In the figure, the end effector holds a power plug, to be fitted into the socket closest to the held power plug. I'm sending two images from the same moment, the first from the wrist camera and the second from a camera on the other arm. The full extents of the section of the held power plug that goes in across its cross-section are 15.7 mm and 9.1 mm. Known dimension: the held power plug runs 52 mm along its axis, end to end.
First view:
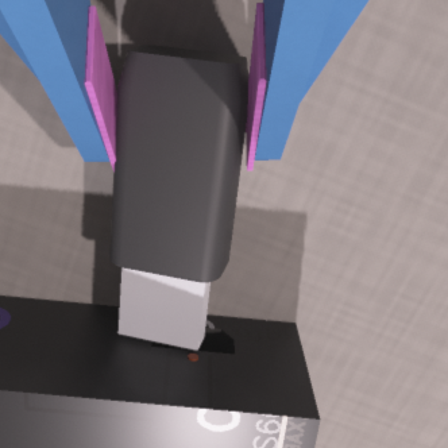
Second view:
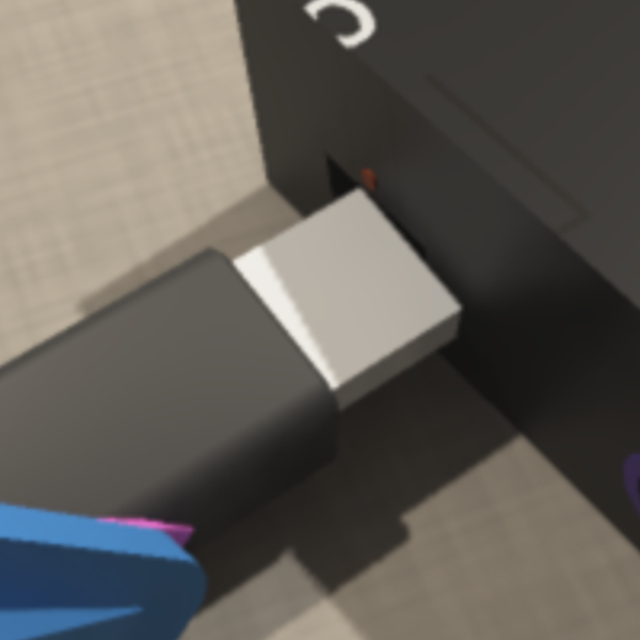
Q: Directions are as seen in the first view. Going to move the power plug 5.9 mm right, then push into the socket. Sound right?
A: No. Twist the power plug 13° counterclockwise, as seen from its back end. Then make that move, and push it straight in.
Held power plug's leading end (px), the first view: (164, 331)
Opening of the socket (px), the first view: (193, 338)
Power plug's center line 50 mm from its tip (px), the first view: (187, 68)
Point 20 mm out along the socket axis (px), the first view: (203, 243)
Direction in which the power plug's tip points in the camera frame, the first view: [-0.09, 0.91, 0.41]
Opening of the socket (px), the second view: (377, 231)
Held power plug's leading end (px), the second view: (408, 271)
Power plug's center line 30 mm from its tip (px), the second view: (134, 438)
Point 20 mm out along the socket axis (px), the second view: (201, 335)
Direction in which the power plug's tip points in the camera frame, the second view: [0.76, -0.49, 0.42]
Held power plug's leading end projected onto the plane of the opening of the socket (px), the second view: (414, 267)
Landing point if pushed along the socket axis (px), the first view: (163, 335)
